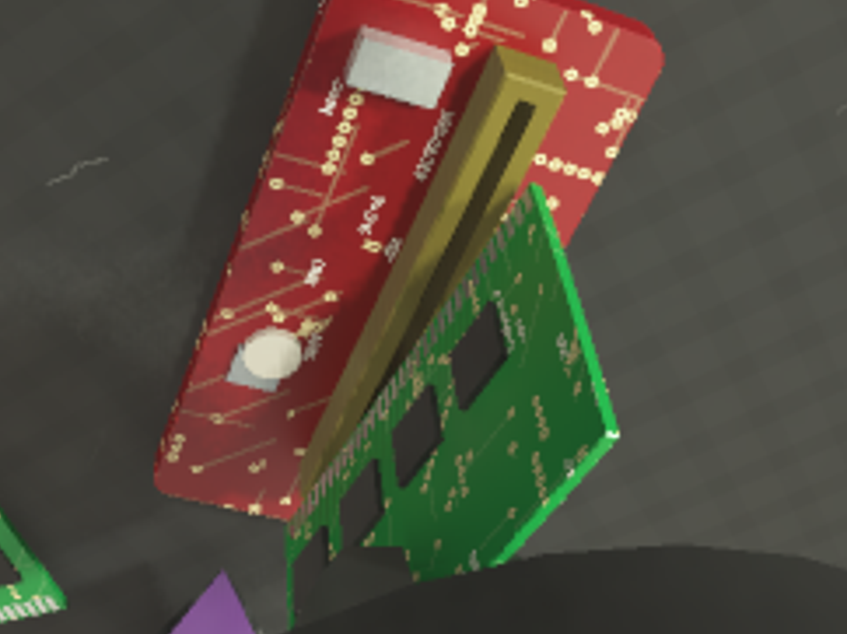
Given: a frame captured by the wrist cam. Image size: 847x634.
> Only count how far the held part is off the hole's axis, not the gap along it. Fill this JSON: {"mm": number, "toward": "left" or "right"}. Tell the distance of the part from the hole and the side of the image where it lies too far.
{"mm": 3, "toward": "left"}

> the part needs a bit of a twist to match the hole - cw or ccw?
ccw

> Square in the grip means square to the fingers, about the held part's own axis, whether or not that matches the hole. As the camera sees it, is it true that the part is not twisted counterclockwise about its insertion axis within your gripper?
Yes

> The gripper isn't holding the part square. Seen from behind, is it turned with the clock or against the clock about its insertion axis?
It's turned with the clock.

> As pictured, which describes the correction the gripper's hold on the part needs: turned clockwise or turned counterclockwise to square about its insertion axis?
It needs to be turned counterclockwise.

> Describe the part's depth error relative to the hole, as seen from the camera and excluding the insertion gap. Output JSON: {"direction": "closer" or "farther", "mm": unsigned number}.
{"direction": "farther", "mm": 8}

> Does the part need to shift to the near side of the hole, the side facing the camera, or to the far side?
near

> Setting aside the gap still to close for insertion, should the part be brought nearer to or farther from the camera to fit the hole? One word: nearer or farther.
nearer
